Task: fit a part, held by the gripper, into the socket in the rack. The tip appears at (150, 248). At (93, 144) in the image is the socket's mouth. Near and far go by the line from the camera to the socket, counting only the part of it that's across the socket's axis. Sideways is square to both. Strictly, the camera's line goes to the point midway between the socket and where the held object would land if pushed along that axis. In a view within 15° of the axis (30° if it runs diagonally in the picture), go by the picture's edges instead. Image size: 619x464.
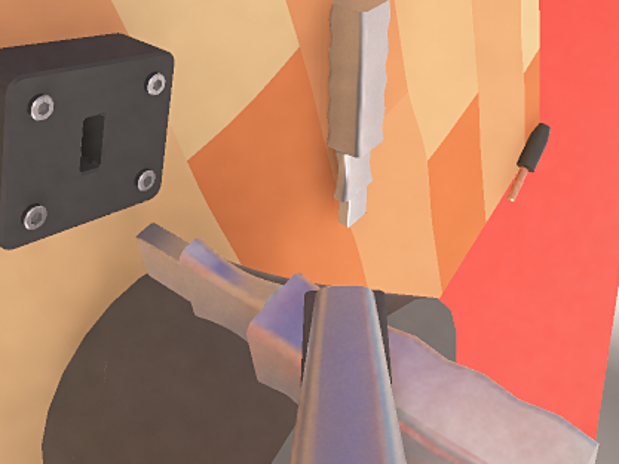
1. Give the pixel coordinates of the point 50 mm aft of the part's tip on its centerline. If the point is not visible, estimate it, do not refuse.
(415, 409)
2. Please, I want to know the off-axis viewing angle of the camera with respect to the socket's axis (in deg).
46°
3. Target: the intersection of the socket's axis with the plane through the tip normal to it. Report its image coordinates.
(163, 179)
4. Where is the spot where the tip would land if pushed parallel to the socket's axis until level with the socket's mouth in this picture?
(82, 208)
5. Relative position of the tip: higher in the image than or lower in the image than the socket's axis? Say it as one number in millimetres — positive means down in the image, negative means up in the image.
+10.3
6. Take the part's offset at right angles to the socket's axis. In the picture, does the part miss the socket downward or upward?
It misses downward in the picture.
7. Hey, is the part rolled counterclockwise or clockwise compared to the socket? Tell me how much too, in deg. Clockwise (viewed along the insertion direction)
Counterclockwise, 24°
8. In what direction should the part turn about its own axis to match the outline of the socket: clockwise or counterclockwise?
Clockwise
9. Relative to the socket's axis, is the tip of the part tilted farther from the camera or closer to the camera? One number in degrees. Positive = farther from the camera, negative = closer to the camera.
0
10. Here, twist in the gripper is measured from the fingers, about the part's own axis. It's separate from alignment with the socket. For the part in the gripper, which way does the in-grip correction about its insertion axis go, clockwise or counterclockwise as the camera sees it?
clockwise
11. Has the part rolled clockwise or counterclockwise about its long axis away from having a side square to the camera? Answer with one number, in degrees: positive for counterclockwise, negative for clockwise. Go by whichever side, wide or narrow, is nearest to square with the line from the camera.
-26
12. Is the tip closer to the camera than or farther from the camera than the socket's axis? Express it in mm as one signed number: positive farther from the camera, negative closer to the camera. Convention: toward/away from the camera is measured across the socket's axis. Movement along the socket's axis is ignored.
+6.0
